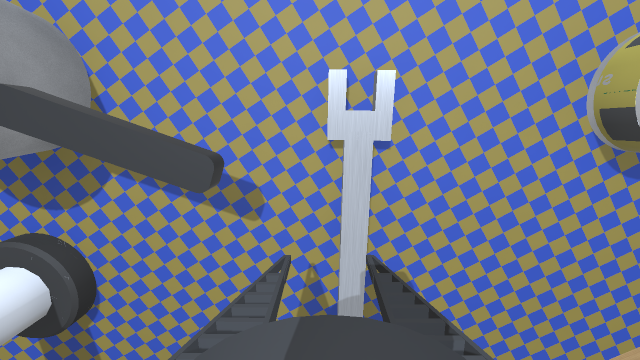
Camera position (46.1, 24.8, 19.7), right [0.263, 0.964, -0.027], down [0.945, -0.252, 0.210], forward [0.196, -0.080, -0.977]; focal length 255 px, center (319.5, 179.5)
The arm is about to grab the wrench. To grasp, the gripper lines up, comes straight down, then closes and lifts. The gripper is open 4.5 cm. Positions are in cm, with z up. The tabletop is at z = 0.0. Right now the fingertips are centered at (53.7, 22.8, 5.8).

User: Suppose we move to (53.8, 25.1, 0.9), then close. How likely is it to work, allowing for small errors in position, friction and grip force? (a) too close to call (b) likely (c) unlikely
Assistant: b

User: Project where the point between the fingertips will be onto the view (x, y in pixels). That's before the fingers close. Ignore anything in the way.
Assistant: (357, 221)

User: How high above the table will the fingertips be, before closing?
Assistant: 0.9 cm
